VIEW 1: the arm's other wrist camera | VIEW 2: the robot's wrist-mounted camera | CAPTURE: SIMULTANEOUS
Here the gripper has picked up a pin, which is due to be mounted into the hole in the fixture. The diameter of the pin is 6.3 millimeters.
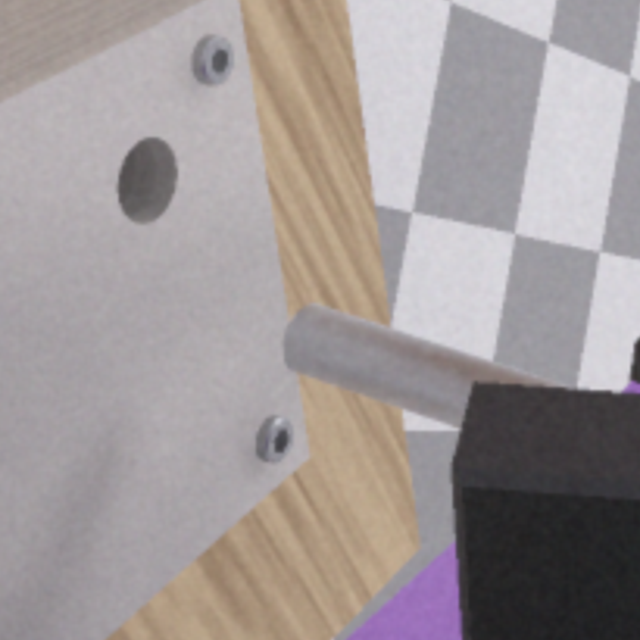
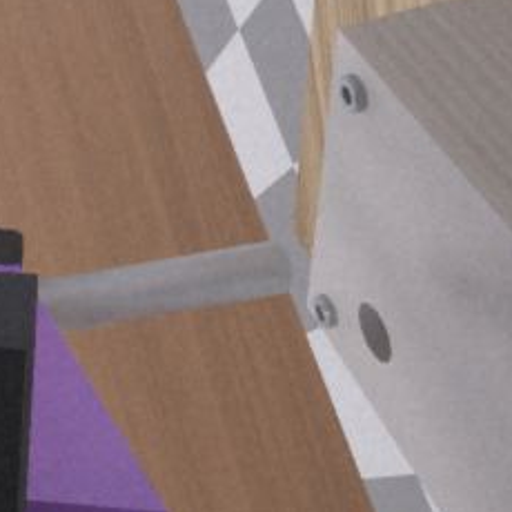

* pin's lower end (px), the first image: (298, 335)
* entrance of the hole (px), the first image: (148, 180)
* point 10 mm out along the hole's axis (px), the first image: (237, 195)
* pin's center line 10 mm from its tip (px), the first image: (394, 367)
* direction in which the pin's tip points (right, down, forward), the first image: [-0.90, -0.22, 0.39]
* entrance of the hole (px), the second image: (374, 332)
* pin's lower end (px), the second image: (284, 265)
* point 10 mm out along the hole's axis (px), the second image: (301, 354)
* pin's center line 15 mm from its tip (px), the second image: (167, 286)
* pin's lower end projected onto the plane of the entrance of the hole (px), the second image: (375, 239)
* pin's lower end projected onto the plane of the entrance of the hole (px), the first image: (194, 314)
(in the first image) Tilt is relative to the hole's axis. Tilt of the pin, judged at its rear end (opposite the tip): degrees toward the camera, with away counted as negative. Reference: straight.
-5°
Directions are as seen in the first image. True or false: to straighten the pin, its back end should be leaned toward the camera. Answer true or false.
true
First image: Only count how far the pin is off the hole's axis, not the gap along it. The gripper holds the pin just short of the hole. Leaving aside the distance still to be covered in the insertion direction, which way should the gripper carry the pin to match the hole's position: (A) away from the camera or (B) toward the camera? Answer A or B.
B
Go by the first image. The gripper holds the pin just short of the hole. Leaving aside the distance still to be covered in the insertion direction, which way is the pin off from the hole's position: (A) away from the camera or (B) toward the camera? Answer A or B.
A
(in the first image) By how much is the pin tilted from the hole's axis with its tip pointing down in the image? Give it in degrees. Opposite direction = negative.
-6
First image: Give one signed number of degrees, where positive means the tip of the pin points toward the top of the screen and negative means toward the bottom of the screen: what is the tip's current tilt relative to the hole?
6
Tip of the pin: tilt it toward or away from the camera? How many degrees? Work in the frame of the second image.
Toward, 6°
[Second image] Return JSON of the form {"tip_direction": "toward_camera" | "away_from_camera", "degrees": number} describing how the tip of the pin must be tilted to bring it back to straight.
{"tip_direction": "toward_camera", "degrees": 6}
